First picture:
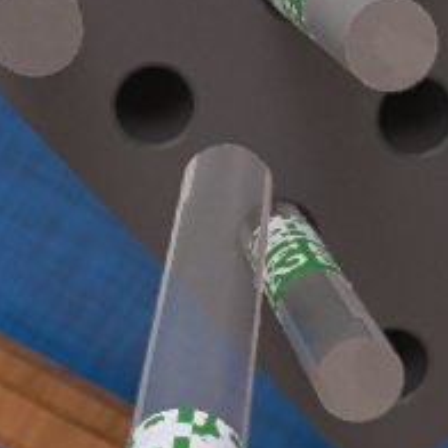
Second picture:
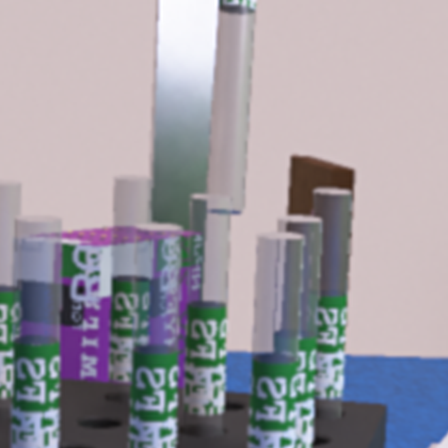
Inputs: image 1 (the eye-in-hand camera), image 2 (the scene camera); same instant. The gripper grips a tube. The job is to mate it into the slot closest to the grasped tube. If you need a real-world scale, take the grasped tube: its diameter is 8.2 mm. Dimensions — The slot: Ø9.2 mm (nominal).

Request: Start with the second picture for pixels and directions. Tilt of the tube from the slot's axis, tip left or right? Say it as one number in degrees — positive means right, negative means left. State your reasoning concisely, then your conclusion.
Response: Tip at (224, 212)
30 mm back along its center line: (232, 73)
If it were straight, that would be at (229, 70)
The difference has a component of 3.1 px right
At about 4.74 px/mm, that's 3.1 / 4.74 = 0.7 mm
Its rear end leans asin(0.7 / 30) = 1° that way, so its tip points left
Answer: -1
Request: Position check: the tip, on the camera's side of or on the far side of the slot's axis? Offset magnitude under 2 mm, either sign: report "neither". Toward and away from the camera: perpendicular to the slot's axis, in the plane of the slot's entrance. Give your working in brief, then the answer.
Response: The second picture: tip at (224, 212), slot at (224, 404)
The first picture: tip at (228, 181), slot at (154, 106)
Let g be the gap along the axis, d the offset away from the second picture's camera, and s the offset to the right in the second picture
s ≈ -1.5 mm
In the second picture it looks 40.9 mm out along the axis: 0.97 g + 0.25 d = 40.9
In the first picture it looks 3.2 mm across the axis (right is positive): -0.88 d - 0.48 s = 3.2
Solving: g = 42.9 mm, d = -2.8 mm
Answer: camera's side
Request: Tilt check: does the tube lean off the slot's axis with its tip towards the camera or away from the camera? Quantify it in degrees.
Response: towards, 17°
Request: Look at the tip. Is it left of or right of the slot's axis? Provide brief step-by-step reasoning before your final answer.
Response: Tip at (224, 212), slot at (224, 404)
Gap along the axis ≈ 43.0 mm
Pushed straight in, it lands at (217, 408)
Its miss has a component of 7.0 px left
Scale that way ≈ 4.61 px/mm
Offset = 7.0 / 4.61 = 1.5 mm
Answer: left
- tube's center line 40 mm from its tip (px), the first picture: (190, 425)
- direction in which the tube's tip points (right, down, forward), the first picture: [0.09, -0.49, 0.87]
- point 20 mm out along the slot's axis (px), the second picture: (227, 315)
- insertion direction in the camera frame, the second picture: [-0.06, 0.98, 0.19]
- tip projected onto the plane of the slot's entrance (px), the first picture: (180, 94)
